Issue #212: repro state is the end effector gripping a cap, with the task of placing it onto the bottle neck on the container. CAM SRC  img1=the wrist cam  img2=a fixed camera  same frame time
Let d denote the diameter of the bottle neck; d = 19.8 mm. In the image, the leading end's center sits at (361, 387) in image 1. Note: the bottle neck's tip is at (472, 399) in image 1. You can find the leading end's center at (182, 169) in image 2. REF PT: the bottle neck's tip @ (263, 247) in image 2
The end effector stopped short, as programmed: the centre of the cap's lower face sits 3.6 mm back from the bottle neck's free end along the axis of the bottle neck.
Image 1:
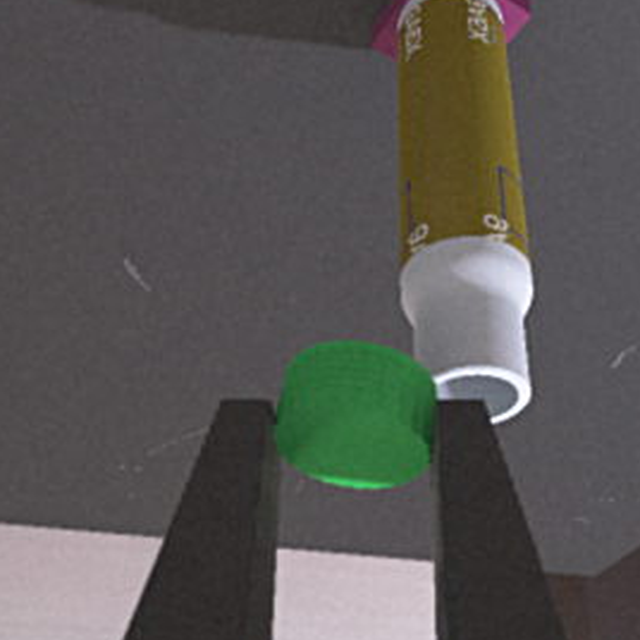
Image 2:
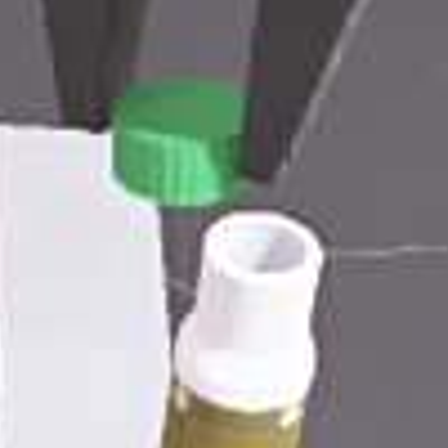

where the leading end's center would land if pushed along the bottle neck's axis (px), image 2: (179, 186)
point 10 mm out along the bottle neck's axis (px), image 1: (475, 450)
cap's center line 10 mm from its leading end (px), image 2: (183, 118)
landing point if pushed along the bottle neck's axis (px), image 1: (362, 368)
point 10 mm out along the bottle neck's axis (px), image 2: (271, 199)
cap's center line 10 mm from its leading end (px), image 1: (352, 440)
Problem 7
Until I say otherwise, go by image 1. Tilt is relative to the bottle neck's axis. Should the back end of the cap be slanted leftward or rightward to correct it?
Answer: It should be slanted rightward.
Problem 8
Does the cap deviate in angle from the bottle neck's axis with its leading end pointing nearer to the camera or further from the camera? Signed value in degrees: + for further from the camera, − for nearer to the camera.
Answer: 3
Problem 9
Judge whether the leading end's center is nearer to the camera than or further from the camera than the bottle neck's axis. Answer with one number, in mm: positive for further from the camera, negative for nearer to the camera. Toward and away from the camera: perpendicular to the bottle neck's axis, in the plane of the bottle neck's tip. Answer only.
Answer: -11
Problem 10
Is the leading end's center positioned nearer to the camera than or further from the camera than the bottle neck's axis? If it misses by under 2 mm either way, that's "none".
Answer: nearer
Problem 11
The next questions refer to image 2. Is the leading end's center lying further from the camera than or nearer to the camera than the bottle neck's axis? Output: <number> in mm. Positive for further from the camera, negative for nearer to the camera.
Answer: 14
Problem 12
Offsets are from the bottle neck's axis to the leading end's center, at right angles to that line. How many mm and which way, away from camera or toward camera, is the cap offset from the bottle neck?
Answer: 14 mm away from the camera.
